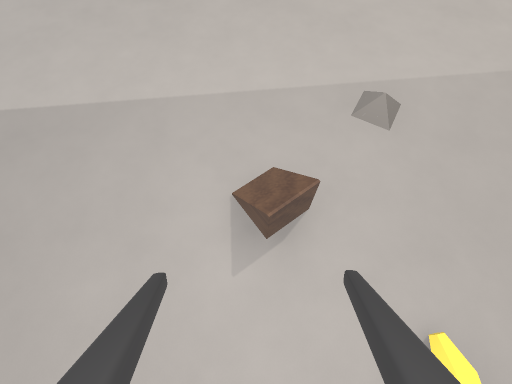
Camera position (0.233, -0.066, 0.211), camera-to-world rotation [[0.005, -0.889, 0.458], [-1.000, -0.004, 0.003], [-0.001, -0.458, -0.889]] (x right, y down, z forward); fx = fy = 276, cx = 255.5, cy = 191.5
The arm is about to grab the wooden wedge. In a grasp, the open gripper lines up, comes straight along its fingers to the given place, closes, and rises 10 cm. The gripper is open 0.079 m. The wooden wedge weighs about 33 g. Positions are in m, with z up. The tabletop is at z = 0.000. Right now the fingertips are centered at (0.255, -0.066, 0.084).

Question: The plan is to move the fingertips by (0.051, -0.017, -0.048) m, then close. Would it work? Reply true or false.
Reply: false

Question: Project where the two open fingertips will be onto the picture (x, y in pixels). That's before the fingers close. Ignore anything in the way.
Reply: (222, 214) and (337, 213)

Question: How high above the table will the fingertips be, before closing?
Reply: 0.036 m

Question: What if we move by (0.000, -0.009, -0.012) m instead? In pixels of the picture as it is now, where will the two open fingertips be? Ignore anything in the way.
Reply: (192, 283) and (355, 281)
